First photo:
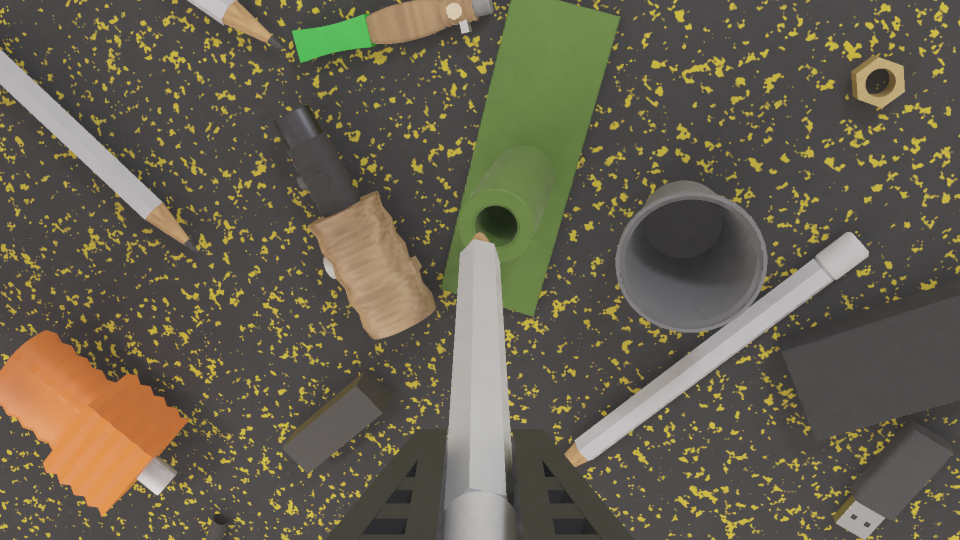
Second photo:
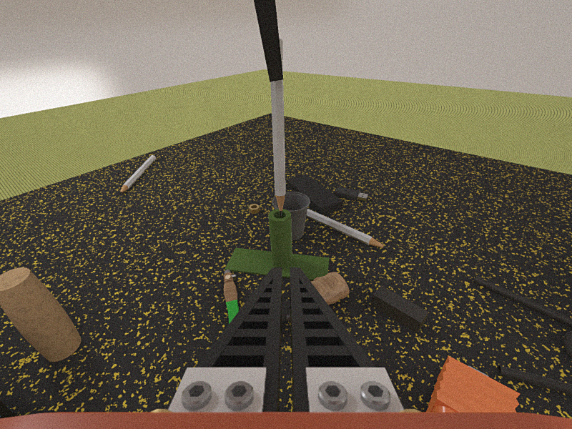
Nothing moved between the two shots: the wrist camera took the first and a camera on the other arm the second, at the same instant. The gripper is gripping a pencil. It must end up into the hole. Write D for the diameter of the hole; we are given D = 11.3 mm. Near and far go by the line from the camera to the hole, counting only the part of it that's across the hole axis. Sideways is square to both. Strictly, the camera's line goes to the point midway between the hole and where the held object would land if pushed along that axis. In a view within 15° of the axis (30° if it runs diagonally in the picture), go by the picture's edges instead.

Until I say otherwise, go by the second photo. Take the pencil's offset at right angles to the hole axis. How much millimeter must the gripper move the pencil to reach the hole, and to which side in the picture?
1.1 mm to the left

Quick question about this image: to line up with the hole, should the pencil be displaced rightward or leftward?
It should be displaced leftward.
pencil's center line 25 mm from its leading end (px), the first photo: (479,264)

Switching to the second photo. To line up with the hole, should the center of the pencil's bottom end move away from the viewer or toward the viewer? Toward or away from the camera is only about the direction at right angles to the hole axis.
away

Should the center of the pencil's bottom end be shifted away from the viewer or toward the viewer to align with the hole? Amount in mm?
3.9 mm away

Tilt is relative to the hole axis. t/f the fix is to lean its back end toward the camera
true

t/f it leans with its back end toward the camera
false
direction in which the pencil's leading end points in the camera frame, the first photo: [0.00, -0.35, 0.94]
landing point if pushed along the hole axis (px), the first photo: (480,230)
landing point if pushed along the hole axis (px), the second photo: (281,216)
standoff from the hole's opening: 1.4 mm
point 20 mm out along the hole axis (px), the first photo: (483,250)
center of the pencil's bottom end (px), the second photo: (281,215)
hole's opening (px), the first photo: (495,227)
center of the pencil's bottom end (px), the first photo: (479,232)
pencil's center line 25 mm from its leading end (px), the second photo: (280,189)
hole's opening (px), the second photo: (279,214)
